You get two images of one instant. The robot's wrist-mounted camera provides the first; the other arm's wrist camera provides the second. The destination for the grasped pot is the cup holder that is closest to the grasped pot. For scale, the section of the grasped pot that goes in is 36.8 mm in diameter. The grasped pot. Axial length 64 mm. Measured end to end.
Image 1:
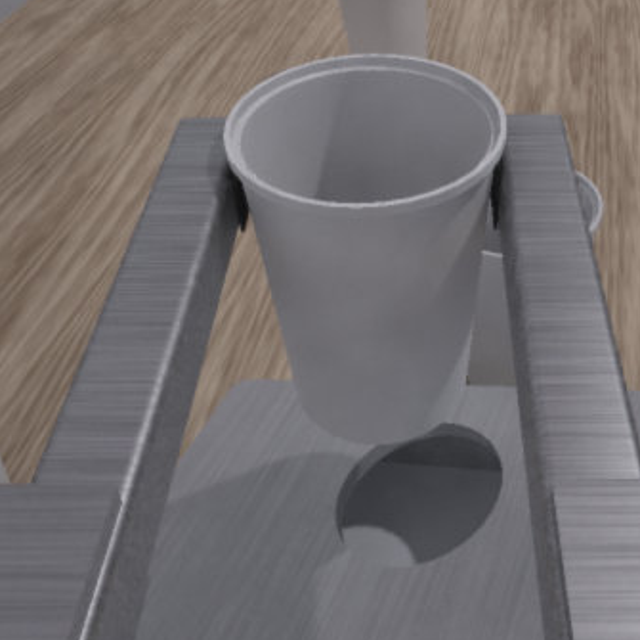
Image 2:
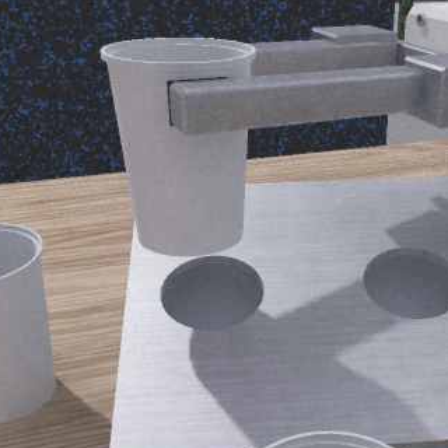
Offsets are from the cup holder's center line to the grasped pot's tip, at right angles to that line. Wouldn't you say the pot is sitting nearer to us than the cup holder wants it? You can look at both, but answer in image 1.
No

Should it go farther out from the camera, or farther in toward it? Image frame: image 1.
Farther in toward the camera, 5 mm.

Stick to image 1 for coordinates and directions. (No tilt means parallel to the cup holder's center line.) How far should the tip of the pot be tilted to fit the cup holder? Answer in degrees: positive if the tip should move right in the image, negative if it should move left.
+14°

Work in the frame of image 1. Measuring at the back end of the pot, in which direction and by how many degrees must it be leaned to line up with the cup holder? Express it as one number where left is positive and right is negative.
+14°

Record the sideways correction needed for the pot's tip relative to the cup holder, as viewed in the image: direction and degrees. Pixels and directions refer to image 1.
Right, 14°

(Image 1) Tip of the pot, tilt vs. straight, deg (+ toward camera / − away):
-13°

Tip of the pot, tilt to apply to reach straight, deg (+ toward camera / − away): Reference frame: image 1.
13°

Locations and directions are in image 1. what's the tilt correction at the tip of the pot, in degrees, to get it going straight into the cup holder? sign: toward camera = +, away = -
+13°

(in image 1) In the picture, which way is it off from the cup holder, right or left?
right
